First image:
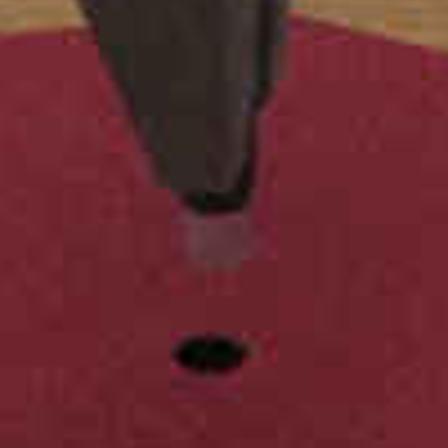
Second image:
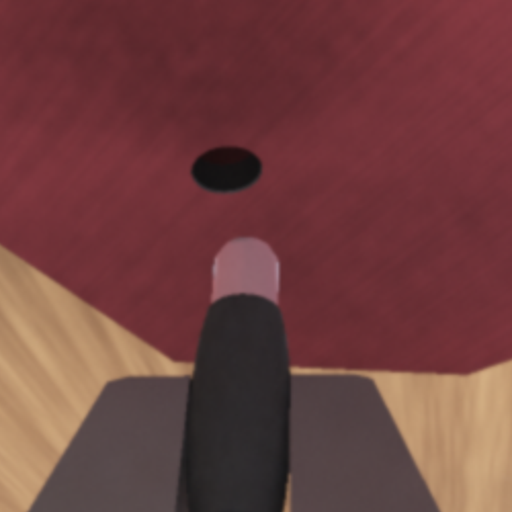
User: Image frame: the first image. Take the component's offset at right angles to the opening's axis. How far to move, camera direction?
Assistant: 1.0 mm toward the camera.
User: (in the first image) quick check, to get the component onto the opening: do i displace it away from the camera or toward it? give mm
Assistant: toward the camera, 1.0 mm
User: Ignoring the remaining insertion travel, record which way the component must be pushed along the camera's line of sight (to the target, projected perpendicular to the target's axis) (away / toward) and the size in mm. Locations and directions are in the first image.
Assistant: Toward, 1.0 mm
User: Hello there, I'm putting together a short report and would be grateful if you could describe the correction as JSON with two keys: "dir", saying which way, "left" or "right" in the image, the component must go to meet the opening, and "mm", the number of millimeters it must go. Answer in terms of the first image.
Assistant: {"dir": "left", "mm": 1.1}
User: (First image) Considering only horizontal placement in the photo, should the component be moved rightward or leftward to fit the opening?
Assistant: It should be moved leftward.
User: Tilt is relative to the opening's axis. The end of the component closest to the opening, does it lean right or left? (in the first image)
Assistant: It leans right.
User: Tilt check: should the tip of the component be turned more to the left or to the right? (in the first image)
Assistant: left
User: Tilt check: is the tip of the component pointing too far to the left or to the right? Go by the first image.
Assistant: right
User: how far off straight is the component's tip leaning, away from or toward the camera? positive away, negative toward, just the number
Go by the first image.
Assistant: +5.2°
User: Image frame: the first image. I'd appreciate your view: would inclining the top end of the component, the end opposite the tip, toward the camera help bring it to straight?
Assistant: No
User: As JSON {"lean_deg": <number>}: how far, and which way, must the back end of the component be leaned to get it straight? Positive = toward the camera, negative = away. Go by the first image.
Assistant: {"lean_deg": -5.2}
